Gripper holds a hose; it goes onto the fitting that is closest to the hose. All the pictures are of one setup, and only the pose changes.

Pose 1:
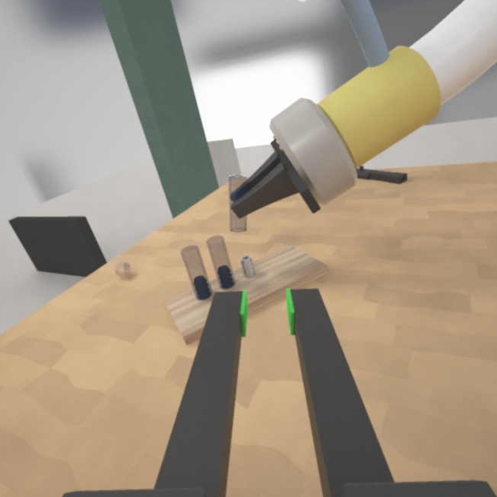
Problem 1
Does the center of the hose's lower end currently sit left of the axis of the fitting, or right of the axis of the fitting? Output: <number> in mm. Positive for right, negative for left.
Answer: -0.2

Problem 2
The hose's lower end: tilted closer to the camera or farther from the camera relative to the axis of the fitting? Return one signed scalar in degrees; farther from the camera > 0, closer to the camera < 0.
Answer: -9.0

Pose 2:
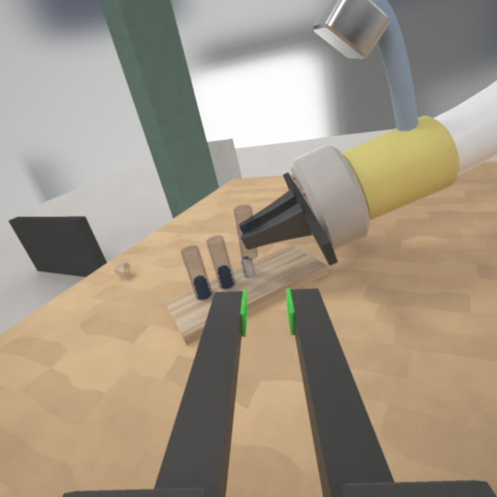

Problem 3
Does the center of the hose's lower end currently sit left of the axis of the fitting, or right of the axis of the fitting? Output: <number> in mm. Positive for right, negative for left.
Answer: 3.7

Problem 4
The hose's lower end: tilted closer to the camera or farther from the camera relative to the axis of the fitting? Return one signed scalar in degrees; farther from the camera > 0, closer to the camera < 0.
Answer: 5.5

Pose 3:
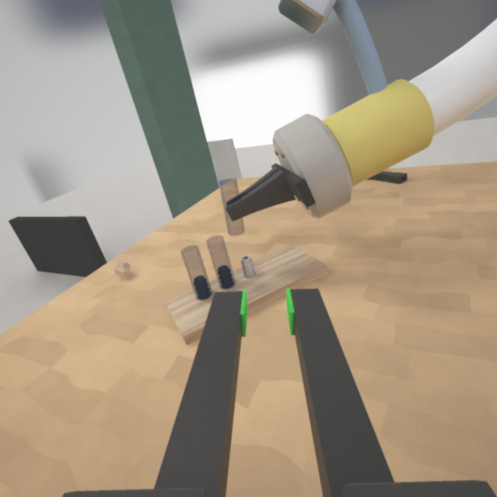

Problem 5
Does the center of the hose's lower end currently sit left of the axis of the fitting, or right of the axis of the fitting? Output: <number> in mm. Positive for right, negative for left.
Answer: -2.2

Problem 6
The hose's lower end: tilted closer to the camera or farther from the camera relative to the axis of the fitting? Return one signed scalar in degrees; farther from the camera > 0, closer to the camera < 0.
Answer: 0.0

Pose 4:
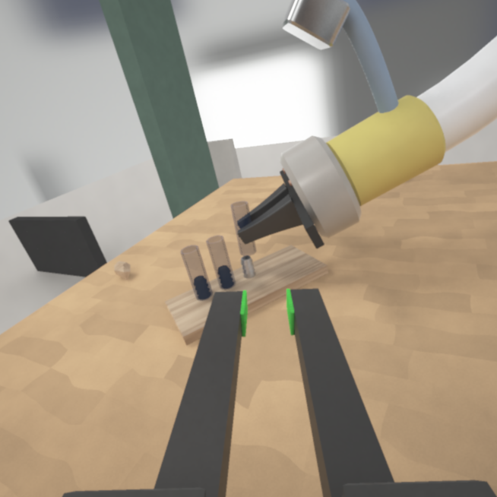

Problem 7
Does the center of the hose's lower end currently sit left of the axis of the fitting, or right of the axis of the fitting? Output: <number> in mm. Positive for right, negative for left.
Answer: 3.4

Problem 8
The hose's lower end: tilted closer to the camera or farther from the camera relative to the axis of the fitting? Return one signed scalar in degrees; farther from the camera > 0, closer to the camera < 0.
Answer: -2.1

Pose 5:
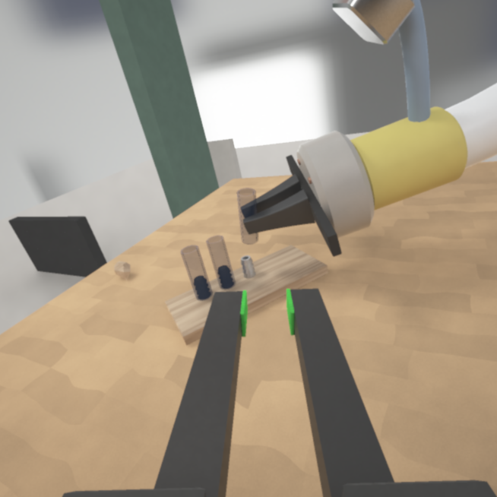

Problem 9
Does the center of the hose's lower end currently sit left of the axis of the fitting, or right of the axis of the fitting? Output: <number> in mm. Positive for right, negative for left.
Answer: 7.1

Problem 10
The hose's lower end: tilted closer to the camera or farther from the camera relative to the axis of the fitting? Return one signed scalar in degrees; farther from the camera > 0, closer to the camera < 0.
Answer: 10.8

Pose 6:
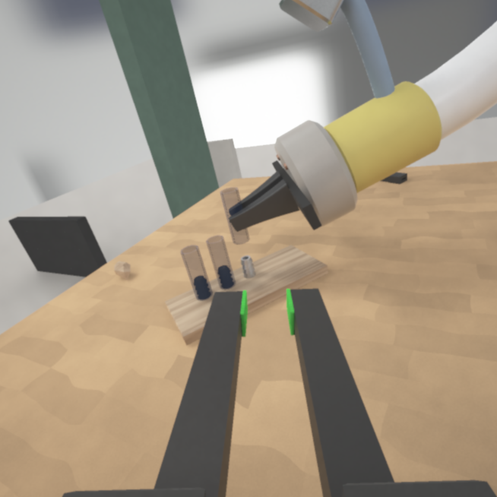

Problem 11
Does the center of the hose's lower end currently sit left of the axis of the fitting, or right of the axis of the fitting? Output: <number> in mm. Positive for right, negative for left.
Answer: 0.0

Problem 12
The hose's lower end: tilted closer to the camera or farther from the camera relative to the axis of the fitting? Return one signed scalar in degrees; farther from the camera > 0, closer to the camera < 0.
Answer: 0.0

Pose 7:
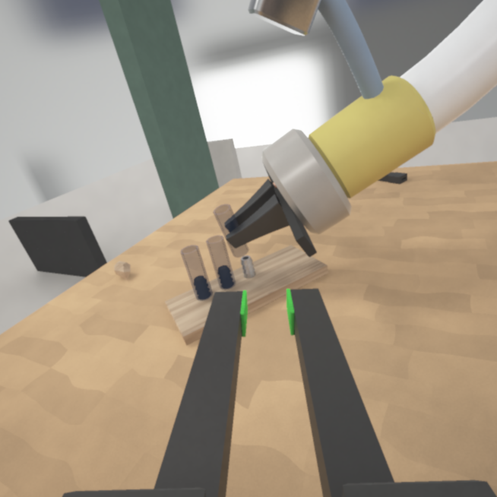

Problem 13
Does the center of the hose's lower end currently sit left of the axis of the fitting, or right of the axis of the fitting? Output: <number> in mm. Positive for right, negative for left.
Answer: -2.6

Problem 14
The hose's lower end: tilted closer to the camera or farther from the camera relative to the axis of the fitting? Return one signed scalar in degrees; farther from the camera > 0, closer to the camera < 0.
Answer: 9.4

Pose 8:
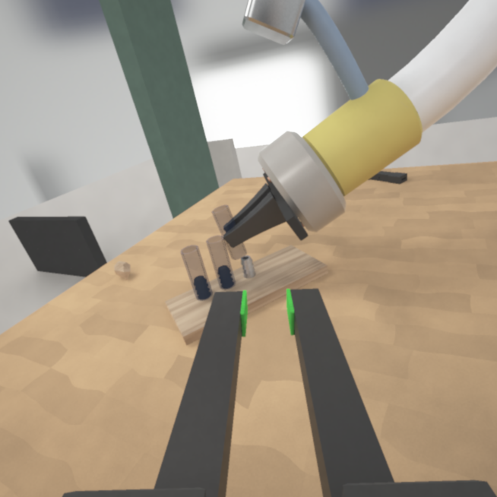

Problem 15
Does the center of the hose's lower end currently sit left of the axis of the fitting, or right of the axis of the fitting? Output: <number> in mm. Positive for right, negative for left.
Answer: -4.5

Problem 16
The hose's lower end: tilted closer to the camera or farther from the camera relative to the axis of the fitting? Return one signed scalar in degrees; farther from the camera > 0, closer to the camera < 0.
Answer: -1.4
